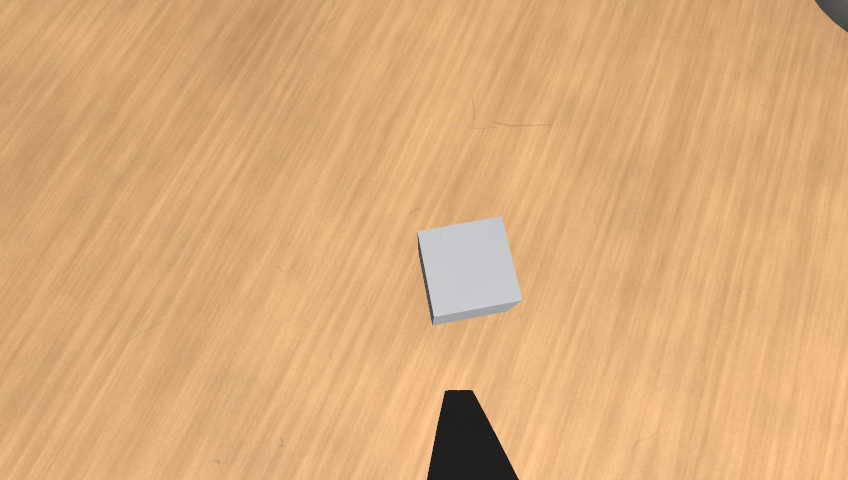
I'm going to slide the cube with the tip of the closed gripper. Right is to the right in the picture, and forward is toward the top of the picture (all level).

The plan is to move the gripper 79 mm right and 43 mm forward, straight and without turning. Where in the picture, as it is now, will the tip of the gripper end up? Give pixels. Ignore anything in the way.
(704, 257)

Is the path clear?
Yes
